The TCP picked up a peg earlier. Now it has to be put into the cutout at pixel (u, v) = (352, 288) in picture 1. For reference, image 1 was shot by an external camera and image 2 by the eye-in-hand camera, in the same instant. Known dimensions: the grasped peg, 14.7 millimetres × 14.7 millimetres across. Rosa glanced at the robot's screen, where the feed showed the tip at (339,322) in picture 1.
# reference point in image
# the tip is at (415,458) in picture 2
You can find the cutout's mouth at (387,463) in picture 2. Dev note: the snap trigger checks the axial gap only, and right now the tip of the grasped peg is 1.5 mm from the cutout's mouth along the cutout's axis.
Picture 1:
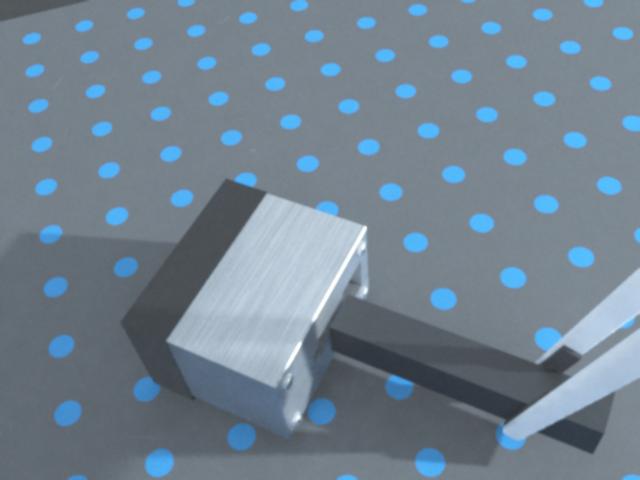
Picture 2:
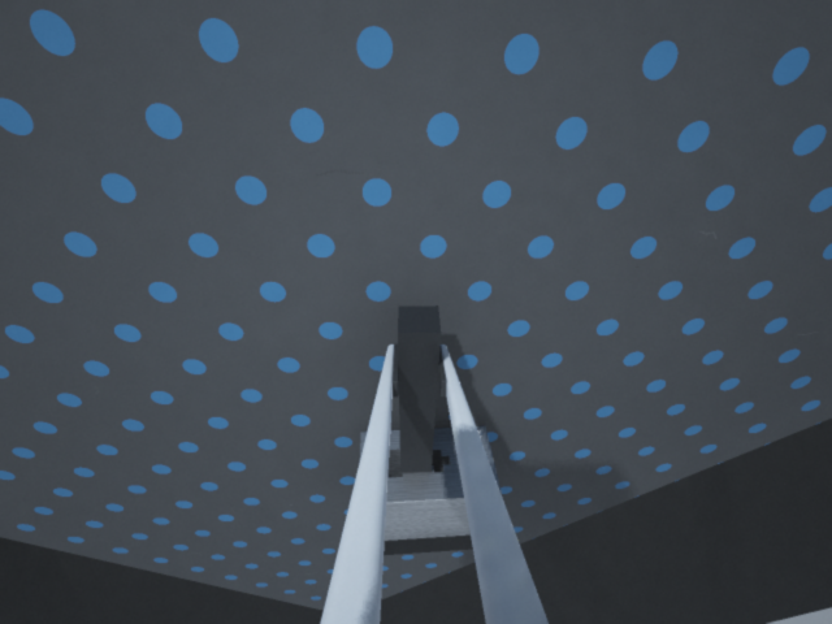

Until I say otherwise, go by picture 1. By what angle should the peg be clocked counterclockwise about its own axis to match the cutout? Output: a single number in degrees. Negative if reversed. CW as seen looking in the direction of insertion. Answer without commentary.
3

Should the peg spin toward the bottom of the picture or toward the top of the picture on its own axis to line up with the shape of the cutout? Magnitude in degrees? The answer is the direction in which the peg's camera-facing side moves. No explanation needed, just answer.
3° down

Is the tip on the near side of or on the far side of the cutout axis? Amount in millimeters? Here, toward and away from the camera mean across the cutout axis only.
6.0 mm to the near side

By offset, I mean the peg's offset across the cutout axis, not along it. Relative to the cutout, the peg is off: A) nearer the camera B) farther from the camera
A
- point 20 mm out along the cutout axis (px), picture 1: (405,307)
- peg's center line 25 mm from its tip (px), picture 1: (407,348)
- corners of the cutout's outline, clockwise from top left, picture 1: (360,260), (361,284), (344,316), (342,293)
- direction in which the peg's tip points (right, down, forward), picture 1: [-0.89, -0.31, 0.32]
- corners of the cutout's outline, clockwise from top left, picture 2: (372,450), (401,449), (403,477), (371,478)
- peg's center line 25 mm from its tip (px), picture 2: (416,428)
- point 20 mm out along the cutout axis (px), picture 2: (385,439)
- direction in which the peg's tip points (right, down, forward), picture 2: [-0.01, 0.78, 0.63]
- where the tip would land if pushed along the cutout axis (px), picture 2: (415,460)
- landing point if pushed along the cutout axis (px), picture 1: (335,320)
